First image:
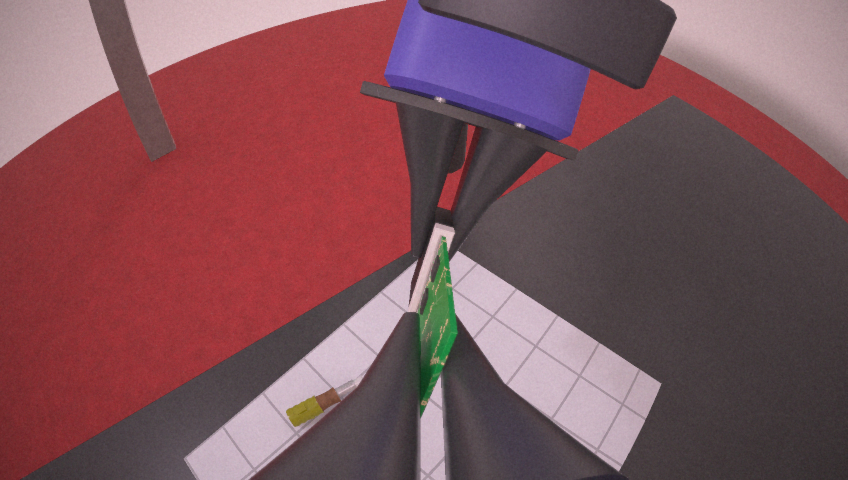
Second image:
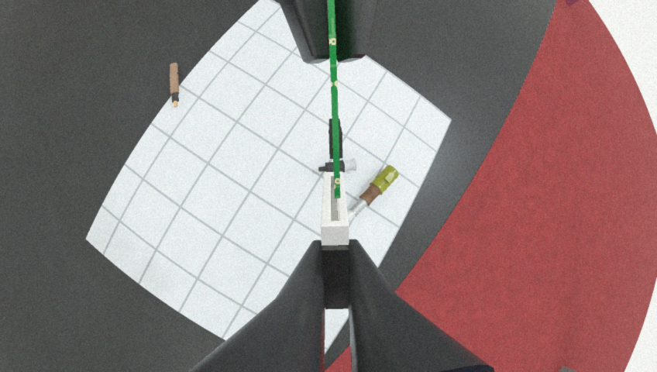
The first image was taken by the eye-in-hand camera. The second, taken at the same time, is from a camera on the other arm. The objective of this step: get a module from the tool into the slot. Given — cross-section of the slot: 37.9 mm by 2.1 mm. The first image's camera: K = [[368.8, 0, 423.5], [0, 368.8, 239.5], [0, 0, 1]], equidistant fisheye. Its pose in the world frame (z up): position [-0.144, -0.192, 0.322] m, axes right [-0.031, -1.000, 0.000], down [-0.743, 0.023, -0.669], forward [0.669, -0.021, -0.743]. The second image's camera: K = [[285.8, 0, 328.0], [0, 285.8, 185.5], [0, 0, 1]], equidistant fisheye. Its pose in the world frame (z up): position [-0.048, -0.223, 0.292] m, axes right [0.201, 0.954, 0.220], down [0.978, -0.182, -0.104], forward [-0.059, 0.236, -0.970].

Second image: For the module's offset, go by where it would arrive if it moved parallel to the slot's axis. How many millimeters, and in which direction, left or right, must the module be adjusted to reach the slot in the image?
1.0 mm, left
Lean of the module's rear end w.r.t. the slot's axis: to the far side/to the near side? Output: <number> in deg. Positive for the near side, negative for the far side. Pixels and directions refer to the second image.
-0.2
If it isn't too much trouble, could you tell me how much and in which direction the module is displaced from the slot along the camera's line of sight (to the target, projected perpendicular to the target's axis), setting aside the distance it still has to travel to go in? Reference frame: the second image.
3.5 mm toward the camera
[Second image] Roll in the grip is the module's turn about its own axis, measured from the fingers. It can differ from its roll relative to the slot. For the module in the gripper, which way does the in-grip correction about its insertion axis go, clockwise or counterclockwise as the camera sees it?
counterclockwise
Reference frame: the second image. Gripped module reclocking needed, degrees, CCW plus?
+17.9°
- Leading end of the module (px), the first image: [430, 278]
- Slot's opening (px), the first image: [429, 277]
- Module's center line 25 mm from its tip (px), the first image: [430, 310]
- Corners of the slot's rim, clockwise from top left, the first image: [440, 236], [445, 237], [420, 314], [415, 312]
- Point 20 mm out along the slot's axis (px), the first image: [429, 300]
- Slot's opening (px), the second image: [333, 193]
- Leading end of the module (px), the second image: [336, 174]
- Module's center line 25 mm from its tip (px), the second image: [333, 98]
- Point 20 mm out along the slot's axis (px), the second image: [332, 137]
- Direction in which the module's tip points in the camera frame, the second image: [0.04, 0.92, 0.39]
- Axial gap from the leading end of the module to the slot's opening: 8.4 mm
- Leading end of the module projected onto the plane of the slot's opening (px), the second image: [336, 197]
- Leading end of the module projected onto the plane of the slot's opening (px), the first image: [430, 269]
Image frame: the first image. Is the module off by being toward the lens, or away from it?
Toward the lens, 3.6 mm.
